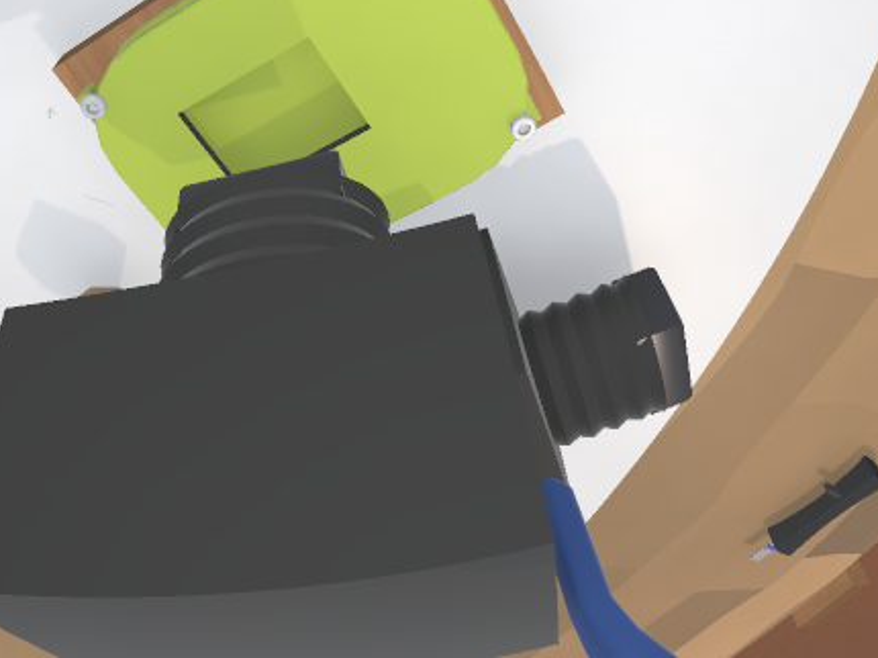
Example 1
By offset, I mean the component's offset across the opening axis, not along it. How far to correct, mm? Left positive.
1.9 mm
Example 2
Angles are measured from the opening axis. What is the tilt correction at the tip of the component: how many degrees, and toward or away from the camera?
9° away from the camera
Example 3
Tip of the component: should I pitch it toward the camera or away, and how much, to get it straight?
Away, 9°
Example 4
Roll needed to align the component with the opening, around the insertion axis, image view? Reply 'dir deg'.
ccw 16
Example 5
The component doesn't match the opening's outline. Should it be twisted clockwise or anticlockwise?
anticlockwise
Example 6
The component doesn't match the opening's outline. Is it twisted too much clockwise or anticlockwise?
clockwise
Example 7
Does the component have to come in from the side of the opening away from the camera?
Yes
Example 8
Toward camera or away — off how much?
7.8 mm away from the camera.
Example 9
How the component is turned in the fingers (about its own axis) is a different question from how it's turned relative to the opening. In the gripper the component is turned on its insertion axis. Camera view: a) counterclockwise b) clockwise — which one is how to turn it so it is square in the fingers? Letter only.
b
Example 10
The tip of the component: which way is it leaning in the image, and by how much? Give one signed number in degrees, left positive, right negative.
5°
